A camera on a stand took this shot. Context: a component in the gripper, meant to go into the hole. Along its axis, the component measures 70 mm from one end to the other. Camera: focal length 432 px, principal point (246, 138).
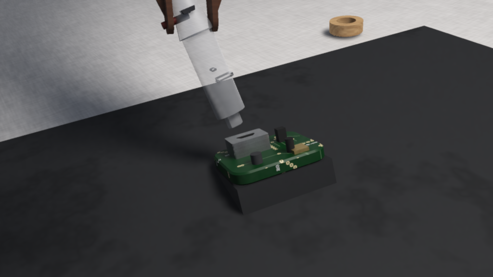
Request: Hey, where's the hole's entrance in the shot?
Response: (246, 135)
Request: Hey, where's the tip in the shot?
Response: (236, 125)
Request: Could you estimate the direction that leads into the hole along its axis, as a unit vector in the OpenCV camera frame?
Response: [0.19, 0.94, 0.29]
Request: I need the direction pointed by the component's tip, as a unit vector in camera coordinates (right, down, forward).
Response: [0.37, 0.87, 0.33]
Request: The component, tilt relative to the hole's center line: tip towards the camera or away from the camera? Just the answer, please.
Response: Away
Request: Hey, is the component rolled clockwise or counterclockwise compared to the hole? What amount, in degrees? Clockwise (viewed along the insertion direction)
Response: Hard to tell from this view: somewhere between 20° clockwise and 10° counterclockwise. I'd look again from closer, or from another side.
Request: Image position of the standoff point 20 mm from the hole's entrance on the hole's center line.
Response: (238, 98)
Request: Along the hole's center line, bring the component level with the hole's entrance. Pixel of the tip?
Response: (238, 137)
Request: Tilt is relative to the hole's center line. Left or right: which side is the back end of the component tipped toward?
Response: Left
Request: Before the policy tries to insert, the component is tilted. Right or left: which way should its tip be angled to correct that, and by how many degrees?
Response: Left, 11 degrees
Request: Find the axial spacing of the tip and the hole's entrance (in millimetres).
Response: 6.4 mm
